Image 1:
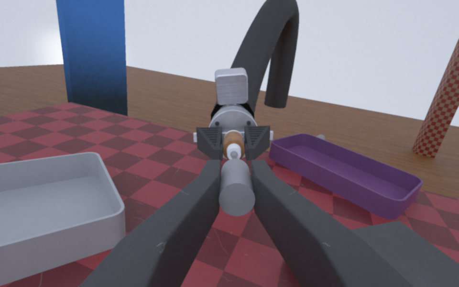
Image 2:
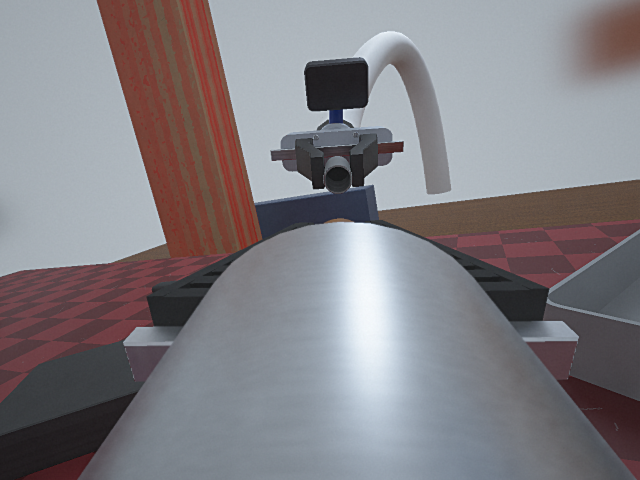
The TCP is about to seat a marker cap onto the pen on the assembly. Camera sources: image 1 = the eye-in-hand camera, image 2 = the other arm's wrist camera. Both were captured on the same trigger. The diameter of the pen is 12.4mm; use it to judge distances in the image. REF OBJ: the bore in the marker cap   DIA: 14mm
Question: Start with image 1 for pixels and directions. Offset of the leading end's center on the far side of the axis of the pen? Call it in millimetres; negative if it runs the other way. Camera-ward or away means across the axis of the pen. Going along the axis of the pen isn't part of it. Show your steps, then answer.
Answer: Image 1: leading end at (235, 171), pen at (234, 157)
Image 2: leading end at (337, 179), pen at (339, 226)
Let g be the gap along the axis, d the offset away from image 1's camera, and s the offset to the right in image 1
s ≈ 0.2 mm
In image 1 it looks 8.2 mm out along the axis: 0.3 g + 0.95 d = 8.2
In image 2 it looks 25.4 mm out along the axis: 0.32 g - 0.95 d + 0.02 s = 25.4
Solving: g = 54.2 mm, d = -8.5 mm
Answer: -8.5
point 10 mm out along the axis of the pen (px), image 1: (234, 161)
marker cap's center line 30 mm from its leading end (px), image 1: (236, 194)
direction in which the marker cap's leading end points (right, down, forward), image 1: [0.00, -0.24, 0.97]
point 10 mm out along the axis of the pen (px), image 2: (339, 218)
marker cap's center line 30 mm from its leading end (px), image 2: (337, 170)
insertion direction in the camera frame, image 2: [-0.04, 0.36, -0.93]
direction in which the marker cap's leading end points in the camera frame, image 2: [-0.04, 0.36, -0.93]
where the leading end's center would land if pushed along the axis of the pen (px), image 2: (338, 206)
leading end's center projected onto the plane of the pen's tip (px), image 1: (234, 147)
